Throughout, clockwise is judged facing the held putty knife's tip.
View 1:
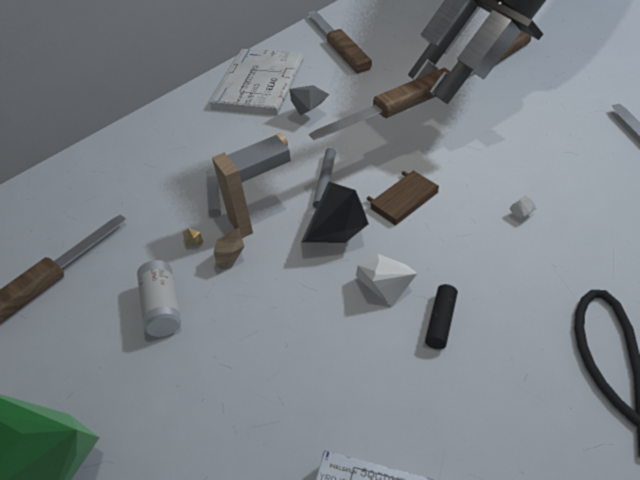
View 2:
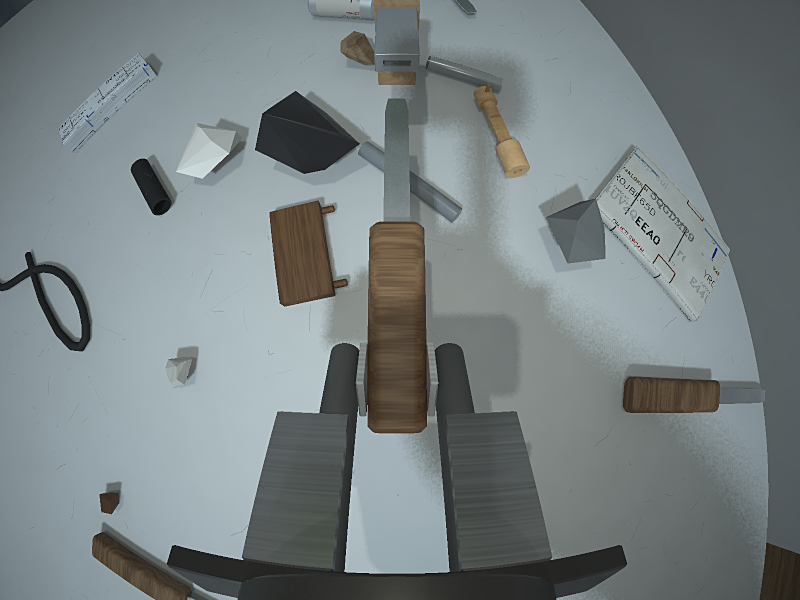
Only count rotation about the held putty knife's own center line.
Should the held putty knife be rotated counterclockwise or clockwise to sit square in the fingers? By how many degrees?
0 degrees
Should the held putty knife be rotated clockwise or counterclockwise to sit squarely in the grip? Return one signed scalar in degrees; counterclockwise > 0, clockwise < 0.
0
